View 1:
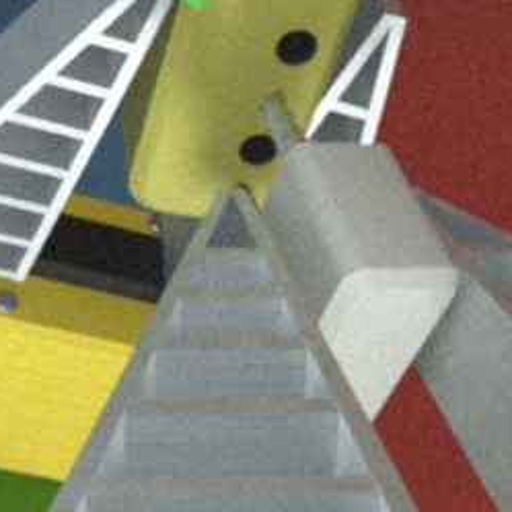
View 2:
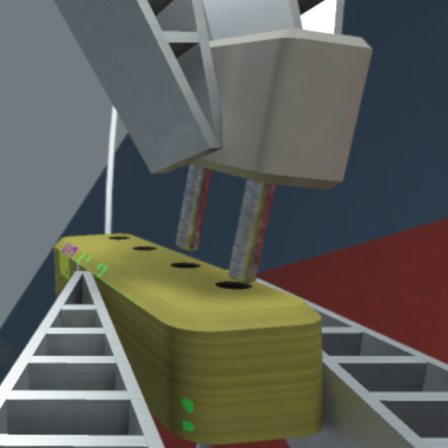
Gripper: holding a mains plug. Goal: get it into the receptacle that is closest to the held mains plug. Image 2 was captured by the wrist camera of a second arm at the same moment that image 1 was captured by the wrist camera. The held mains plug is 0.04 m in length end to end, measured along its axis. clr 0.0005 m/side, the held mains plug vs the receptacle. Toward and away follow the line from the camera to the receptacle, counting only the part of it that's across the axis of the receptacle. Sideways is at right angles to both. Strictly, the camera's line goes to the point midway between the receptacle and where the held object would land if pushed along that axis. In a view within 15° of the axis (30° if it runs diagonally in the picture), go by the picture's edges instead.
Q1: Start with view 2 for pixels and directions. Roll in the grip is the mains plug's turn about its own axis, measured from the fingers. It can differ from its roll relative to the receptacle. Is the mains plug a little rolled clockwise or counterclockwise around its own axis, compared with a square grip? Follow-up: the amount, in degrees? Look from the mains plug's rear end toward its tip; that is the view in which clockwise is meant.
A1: 10° clockwise
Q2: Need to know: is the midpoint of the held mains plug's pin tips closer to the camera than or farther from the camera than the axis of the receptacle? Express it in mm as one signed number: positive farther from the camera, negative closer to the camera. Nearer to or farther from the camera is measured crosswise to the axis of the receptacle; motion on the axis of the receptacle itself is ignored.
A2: -6.9
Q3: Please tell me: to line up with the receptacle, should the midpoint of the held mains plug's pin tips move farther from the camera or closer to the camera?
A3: Farther
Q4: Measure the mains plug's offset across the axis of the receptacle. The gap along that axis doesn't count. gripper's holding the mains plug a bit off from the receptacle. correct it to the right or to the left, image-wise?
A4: to the left
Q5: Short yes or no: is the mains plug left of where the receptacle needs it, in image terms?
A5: No
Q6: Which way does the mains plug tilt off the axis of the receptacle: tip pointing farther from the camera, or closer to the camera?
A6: Farther
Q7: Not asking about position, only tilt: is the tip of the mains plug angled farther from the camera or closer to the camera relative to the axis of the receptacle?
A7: Farther
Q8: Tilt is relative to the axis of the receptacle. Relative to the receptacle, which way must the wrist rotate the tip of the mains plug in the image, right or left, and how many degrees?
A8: Right, 11 degrees
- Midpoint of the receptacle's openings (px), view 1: [277, 100]
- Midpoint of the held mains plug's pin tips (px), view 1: [253, 146]
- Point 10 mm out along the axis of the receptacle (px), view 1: [291, 139]
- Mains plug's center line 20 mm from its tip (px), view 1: [297, 250]
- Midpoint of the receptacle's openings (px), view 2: [207, 274]
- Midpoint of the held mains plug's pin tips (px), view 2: [211, 262]
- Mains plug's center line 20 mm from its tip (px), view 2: [231, 157]
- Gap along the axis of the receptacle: 3.8 mm
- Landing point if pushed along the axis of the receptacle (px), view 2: [211, 282]
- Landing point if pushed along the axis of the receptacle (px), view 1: [249, 132]
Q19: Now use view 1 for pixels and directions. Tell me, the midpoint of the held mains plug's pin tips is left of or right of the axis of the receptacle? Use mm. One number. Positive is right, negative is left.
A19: -5.5
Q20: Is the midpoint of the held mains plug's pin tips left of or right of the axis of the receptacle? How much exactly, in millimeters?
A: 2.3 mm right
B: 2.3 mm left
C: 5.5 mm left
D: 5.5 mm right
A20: C
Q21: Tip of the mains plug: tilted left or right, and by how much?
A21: Left by 4°
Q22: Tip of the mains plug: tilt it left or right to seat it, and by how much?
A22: Right by 4°
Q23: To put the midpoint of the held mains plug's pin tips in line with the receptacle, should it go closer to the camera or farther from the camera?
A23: Closer
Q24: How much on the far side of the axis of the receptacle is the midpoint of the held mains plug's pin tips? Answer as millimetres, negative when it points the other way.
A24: 4.1
